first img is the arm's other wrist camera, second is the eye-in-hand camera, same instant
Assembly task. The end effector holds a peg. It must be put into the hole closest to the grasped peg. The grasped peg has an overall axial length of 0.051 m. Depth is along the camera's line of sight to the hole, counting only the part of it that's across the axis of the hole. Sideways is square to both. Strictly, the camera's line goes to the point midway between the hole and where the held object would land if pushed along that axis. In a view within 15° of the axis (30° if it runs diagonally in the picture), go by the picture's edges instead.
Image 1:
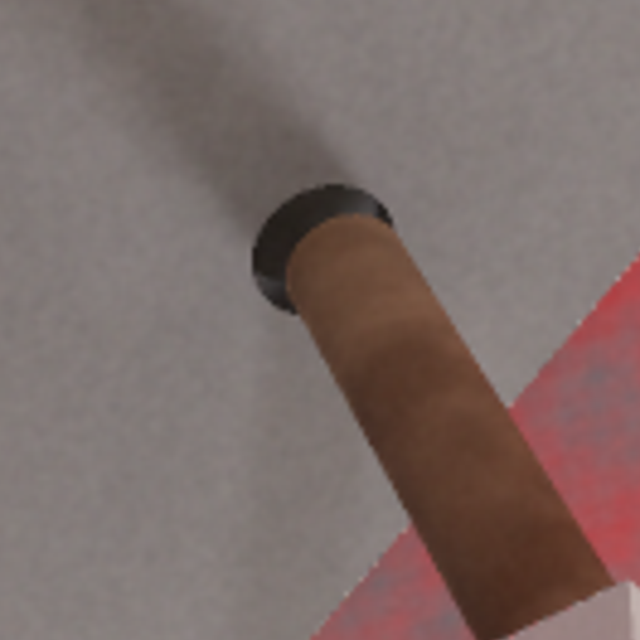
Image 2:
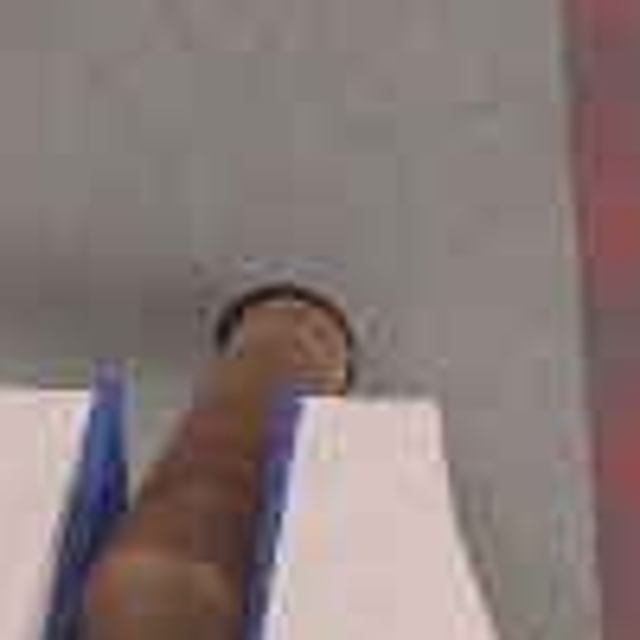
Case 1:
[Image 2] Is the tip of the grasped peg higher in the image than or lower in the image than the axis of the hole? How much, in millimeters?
0.3 mm higher
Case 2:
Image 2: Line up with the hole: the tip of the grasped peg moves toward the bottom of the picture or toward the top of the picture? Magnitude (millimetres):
0.3 mm down
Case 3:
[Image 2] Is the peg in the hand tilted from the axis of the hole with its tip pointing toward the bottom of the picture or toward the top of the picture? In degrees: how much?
0.0°
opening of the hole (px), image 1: [324, 251]
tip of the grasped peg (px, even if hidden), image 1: [342, 263]
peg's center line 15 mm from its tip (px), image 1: [441, 434]
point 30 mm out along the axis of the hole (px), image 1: [540, 627]
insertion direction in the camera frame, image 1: [-0.37, -0.38, 0.85]
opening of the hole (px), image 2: [283, 356]
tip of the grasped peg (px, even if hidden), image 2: [289, 354]
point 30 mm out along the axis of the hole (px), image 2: [218, 494]
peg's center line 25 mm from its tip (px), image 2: [237, 465]
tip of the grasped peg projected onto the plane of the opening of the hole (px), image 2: [291, 350]
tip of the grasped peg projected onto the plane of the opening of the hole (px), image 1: [334, 250]
